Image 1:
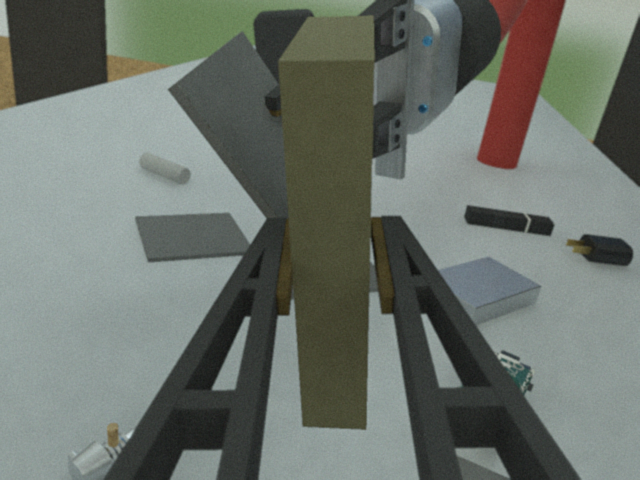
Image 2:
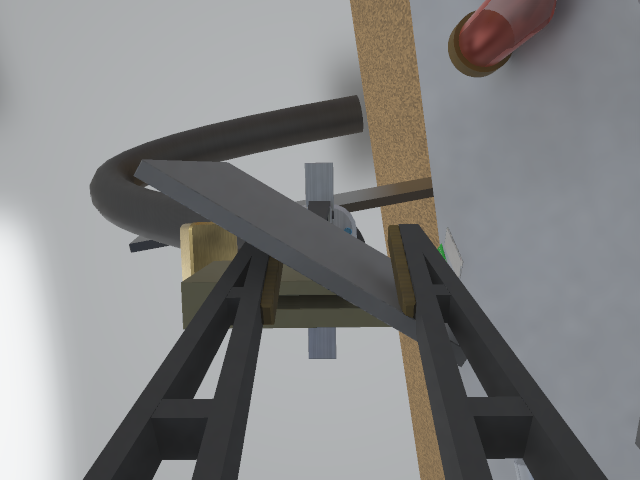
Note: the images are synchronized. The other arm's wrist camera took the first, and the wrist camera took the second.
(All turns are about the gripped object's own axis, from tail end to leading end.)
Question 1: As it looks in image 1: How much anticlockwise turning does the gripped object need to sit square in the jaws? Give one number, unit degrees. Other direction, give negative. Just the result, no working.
-32

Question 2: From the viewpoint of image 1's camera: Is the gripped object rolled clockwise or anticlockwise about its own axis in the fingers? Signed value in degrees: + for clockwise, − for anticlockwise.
-32

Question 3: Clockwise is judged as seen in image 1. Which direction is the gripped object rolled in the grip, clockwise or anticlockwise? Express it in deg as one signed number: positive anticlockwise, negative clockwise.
+32

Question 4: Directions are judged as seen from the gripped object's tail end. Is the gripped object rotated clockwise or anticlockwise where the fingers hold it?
Clockwise

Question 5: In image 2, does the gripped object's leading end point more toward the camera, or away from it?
Away
